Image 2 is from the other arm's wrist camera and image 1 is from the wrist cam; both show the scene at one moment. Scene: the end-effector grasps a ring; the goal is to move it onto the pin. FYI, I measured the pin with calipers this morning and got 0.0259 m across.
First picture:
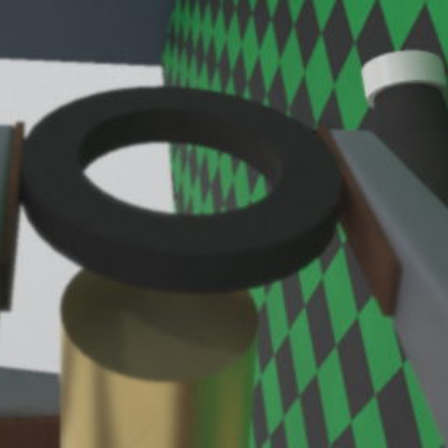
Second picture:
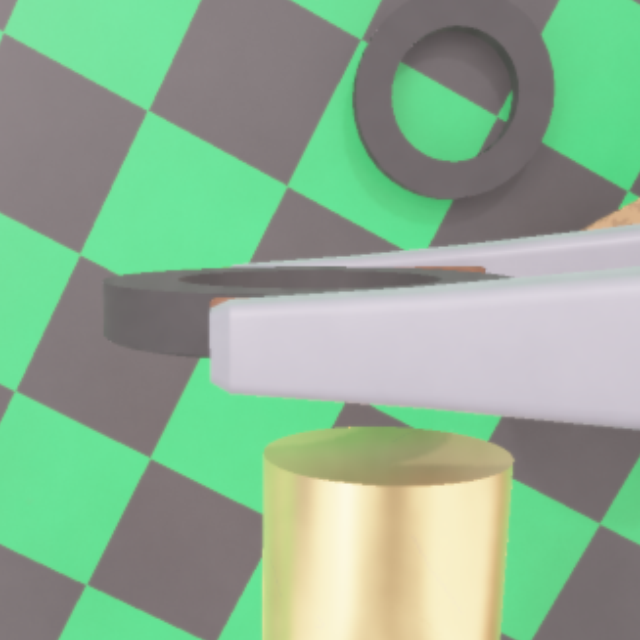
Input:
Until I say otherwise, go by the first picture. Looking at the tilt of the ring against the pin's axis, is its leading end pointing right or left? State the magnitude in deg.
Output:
Left, 1°
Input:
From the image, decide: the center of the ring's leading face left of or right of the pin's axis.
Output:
Right
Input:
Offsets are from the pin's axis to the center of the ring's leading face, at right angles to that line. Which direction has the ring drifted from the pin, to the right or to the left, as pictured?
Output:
It has drifted to the right.
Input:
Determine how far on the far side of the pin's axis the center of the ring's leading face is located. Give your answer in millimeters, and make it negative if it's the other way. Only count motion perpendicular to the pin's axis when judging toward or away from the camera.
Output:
+8.6
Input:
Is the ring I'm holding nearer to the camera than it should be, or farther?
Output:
It's farther than it should be.
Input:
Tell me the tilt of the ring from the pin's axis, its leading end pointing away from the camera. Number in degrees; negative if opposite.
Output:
0
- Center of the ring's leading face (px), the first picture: (176, 193)
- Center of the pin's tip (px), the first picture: (158, 308)
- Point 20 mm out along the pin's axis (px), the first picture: (162, 175)
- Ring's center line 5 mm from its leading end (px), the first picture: (178, 160)
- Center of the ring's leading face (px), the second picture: (308, 334)
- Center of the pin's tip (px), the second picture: (386, 453)
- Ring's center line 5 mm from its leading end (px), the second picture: (308, 285)
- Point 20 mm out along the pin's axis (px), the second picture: (394, 258)
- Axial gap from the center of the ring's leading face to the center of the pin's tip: 12.1 mm
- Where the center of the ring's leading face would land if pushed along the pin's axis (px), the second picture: (306, 447)
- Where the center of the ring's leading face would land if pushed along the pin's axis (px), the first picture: (173, 267)
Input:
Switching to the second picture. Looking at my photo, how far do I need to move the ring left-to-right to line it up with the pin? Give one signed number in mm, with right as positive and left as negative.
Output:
+8.5 mm
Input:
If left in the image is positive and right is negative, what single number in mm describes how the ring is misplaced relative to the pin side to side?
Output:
+8.5 mm
